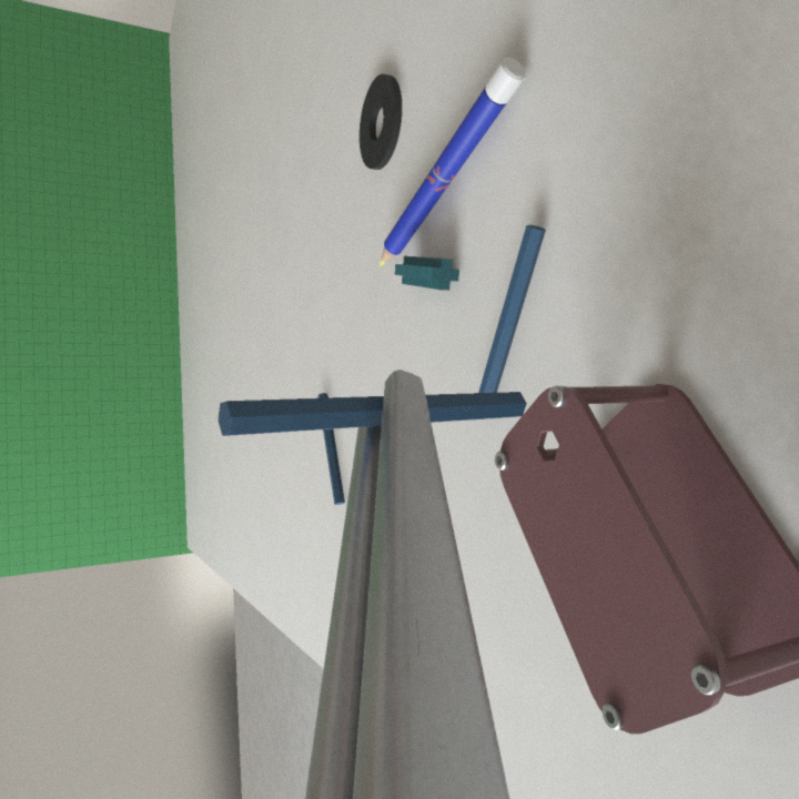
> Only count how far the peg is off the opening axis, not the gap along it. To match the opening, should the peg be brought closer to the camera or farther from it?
Farther

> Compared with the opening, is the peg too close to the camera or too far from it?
Too close

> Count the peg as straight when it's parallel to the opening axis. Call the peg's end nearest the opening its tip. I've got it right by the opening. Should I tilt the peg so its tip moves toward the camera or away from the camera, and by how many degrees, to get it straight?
Tip toward the camera, 10°

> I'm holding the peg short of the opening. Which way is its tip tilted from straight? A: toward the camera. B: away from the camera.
B

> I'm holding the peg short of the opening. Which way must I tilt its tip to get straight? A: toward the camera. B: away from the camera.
A

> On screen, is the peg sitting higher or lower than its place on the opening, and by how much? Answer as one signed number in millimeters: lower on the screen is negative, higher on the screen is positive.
+11.9 mm
